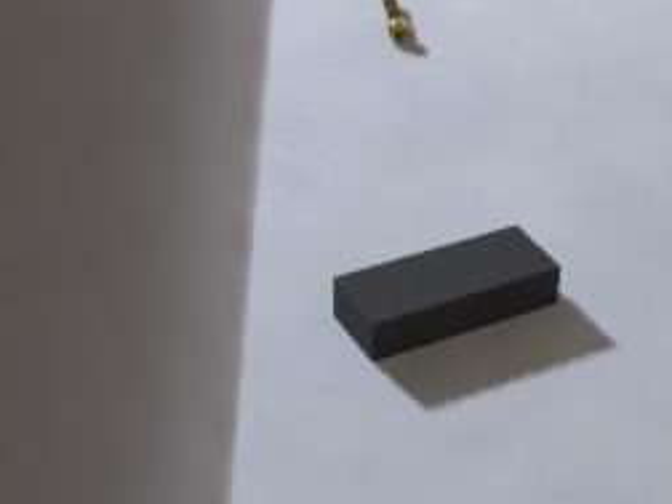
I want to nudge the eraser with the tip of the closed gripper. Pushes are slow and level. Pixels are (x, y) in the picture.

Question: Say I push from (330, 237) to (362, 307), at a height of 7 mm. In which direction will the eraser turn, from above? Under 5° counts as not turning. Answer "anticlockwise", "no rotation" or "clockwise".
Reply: anticlockwise
